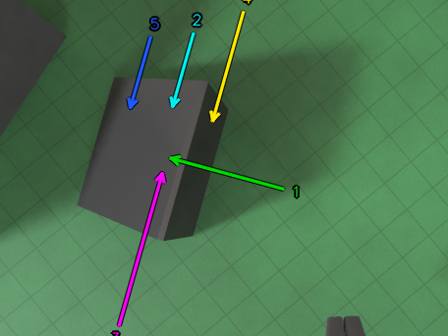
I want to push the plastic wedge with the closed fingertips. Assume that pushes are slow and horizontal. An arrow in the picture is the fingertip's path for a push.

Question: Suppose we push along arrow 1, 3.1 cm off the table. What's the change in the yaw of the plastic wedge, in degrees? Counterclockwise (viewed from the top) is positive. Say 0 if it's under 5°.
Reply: 0
